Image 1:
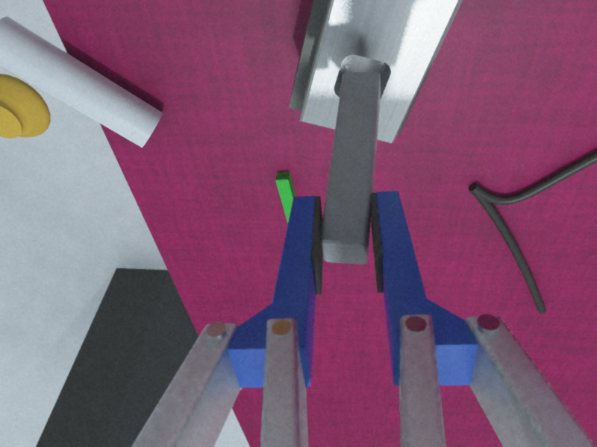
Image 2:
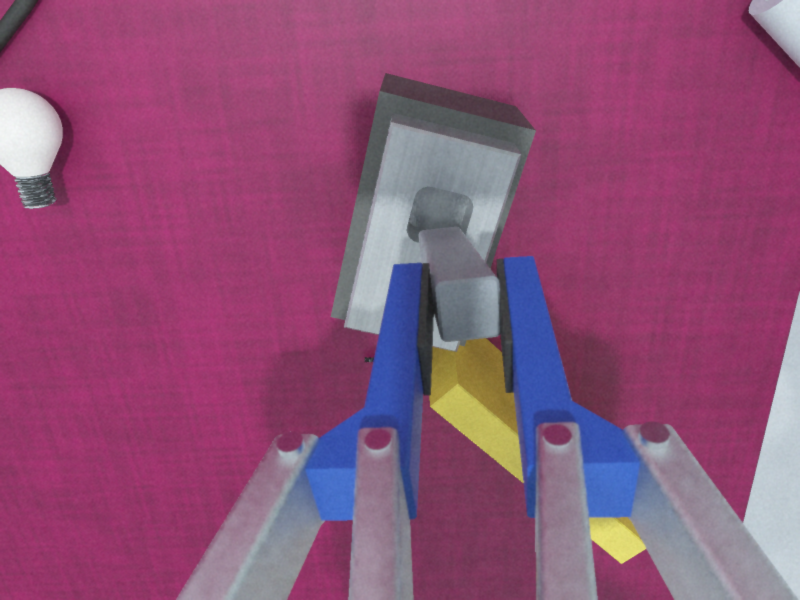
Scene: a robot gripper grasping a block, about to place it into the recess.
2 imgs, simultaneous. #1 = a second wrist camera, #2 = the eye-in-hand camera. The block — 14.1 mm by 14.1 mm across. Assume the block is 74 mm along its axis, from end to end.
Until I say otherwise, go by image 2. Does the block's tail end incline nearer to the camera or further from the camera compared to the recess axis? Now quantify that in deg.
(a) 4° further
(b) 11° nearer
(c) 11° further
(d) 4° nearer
b

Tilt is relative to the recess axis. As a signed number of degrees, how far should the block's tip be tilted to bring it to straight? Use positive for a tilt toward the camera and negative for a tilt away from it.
+11°

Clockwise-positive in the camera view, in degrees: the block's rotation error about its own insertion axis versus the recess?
-20°

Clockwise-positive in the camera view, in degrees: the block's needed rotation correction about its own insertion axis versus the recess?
20°

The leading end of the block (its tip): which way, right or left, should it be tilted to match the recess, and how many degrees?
Right, 4°

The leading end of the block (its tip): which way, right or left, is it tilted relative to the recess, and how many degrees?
Left, 4°

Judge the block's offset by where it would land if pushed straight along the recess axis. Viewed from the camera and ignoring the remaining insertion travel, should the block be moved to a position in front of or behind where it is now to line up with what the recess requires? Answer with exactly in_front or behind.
in_front

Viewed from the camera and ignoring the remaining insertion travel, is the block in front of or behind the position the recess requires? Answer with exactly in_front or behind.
behind
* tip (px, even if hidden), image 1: (361, 85)
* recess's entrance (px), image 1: (361, 80)
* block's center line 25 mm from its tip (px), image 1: (356, 134)
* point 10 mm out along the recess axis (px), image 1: (361, 94)
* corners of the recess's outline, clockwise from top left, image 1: (344, 52), (394, 64), (377, 107), (331, 95)
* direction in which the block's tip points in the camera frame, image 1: [0.14, -0.85, 0.51]
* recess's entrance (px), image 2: (439, 218)
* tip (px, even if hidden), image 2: (441, 249)
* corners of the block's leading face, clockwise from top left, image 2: (420, 232), (458, 227), (461, 265), (423, 269)
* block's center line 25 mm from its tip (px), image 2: (448, 264)
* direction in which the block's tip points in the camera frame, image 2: [-0.02, -0.26, 0.97]
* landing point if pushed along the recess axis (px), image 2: (439, 234)
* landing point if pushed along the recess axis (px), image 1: (362, 67)
